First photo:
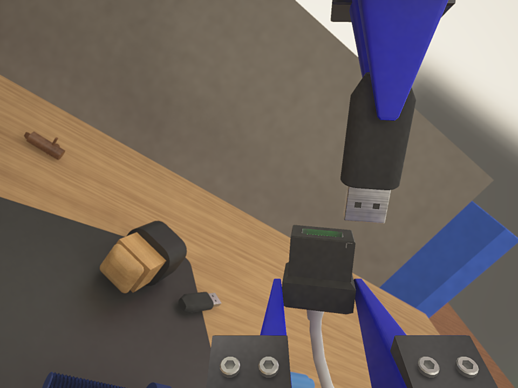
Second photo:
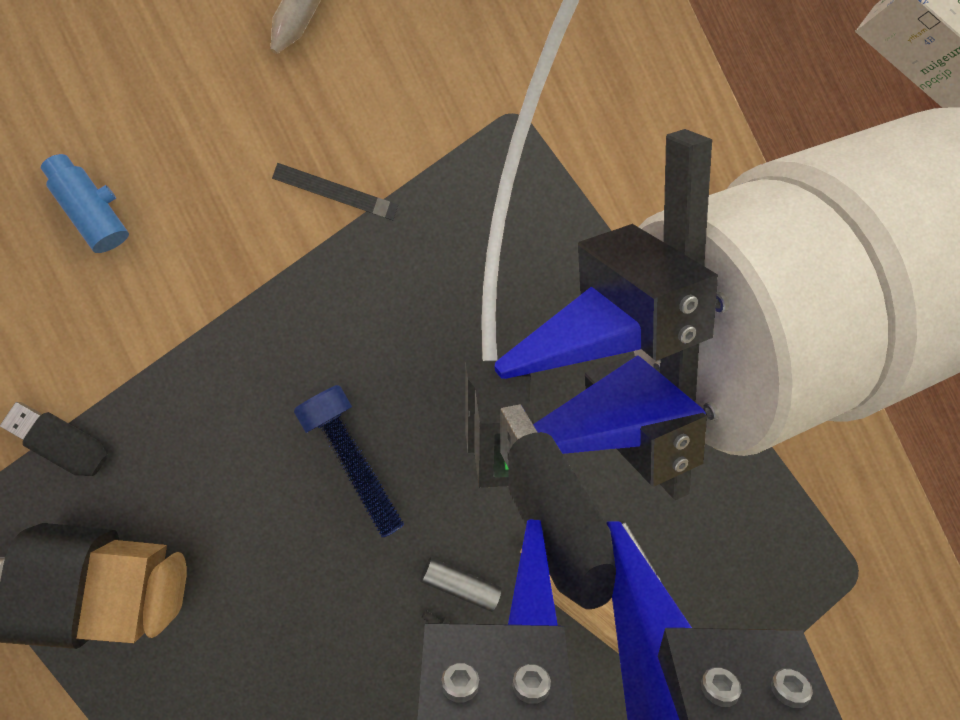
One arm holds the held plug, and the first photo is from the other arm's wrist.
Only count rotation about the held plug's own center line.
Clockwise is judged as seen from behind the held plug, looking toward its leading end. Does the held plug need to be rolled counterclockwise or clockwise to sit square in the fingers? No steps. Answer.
Clockwise

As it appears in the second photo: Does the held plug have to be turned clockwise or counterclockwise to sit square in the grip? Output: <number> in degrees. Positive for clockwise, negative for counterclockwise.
2.8

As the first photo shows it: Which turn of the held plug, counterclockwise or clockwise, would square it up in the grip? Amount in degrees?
Clockwise, 2.8 deg
